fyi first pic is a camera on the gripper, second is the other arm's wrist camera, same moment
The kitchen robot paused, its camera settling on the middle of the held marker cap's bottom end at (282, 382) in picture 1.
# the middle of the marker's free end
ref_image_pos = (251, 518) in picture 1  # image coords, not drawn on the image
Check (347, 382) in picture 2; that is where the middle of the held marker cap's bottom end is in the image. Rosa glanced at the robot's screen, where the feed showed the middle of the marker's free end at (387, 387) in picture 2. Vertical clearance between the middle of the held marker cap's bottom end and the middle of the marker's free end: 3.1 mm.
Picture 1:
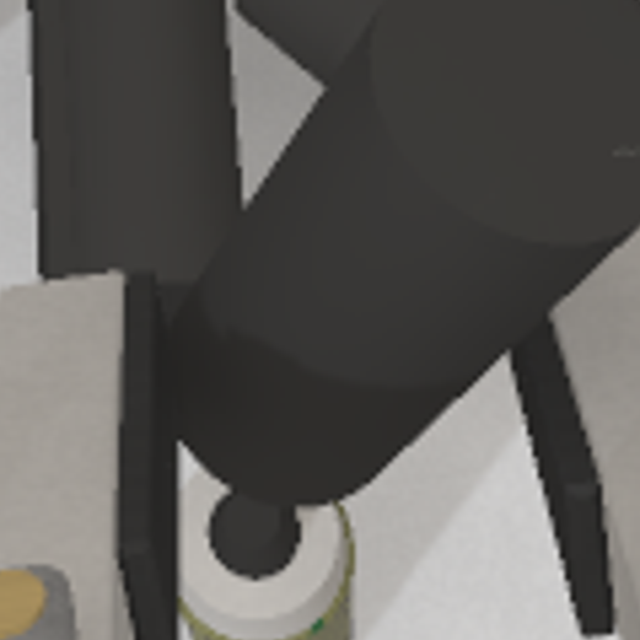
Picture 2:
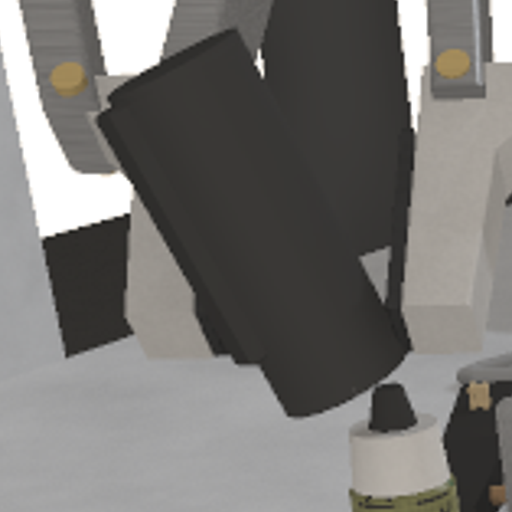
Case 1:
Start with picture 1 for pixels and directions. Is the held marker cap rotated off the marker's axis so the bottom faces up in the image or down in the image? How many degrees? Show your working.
Bottom at (282, 382)
30 mm back along its center line: (433, 203)
If it were straight, that would be at (271, 259)
The difference has a component of 61.7 px up in the image
At about 16.62 px/mm, that's 61.7 / 16.62 = 3.7 mm
Its top leans asin(3.7 / 30) = 7° that way, so its bottom points down in the image
So: down, 7 deg
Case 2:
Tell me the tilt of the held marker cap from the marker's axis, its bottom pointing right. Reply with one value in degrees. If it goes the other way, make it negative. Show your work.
Bottom at (282, 382)
30 mm back along its center line: (433, 203)
If it were straight, that would be at (271, 259)
The difference has a component of 165.3 px right
At about 17.28 px/mm, that's 165.3 / 17.28 = 9.6 mm
Its top leans asin(9.6 / 30) = 19° that way, so its bottom points left
So: -19
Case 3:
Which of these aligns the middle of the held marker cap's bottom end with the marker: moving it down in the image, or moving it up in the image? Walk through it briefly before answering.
Bottom at (282, 382), marker at (251, 518)
Gap along the axis ≈ 3.1 mm
Pushed straight on, it lands at (283, 393)
Its miss has a component of 124.7 px up in the image
Scale that way ≈ 14.27 px/mm
Offset = 124.7 / 14.27 = 8.7 mm
So: down
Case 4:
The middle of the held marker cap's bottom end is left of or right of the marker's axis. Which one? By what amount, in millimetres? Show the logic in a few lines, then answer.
Bottom at (282, 382), marker at (251, 518)
Gap along the axis ≈ 3.1 mm
Pushed straight on, it lands at (283, 393)
Its miss has a component of 35.3 px right
Scale that way ≈ 14.1 px/mm
Offset = 35.3 / 14.1 = 2.5 mm
So: right, 2.5 mm
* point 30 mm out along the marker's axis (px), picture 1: (233, 424)
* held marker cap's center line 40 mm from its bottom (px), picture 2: (190, 97)
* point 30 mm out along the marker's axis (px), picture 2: (354, 158)
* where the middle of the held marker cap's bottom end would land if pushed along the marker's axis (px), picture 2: (351, 406)
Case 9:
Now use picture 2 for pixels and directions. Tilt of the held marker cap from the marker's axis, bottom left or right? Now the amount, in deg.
right, 20 deg
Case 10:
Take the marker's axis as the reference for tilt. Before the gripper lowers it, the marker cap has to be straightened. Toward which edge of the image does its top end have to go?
Right
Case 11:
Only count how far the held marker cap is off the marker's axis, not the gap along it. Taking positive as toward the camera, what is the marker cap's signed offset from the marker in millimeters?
+7.5 mm
